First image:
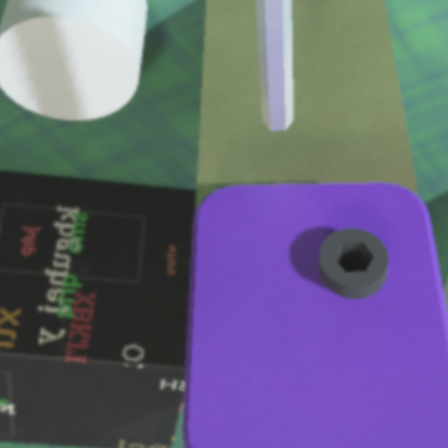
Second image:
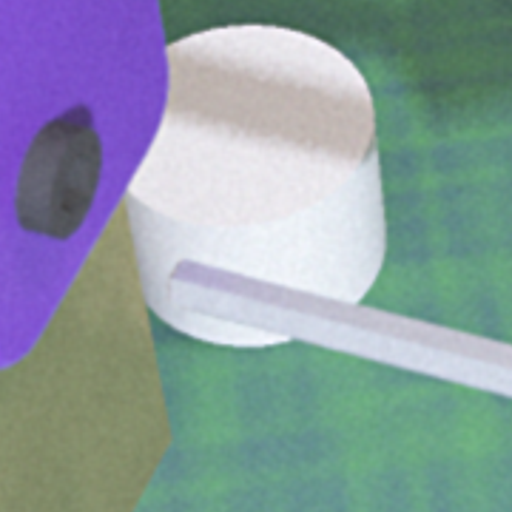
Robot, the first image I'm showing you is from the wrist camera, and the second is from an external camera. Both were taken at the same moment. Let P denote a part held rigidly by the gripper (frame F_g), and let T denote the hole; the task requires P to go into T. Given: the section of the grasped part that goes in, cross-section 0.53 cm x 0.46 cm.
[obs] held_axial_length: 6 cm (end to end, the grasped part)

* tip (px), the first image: (277, 121)
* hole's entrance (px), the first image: (353, 256)
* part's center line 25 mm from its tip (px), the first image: (274, 11)
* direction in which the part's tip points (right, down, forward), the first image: [0.06, 0.71, 0.70]
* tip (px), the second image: (176, 281)
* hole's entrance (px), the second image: (76, 184)
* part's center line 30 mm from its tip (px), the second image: (462, 358)
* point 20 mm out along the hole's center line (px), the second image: (279, 240)
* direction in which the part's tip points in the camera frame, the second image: [-0.94, -0.23, 0.23]
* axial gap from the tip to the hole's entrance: 2 mm
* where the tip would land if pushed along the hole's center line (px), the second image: (161, 277)
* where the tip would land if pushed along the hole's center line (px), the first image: (277, 127)
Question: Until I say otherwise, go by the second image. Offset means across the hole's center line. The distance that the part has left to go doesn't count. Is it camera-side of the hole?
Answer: No.
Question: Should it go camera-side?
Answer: Yes.
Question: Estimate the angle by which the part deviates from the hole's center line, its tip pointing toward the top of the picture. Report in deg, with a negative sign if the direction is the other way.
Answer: -1
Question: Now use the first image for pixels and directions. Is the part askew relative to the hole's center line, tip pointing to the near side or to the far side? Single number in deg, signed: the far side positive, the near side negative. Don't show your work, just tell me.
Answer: 0
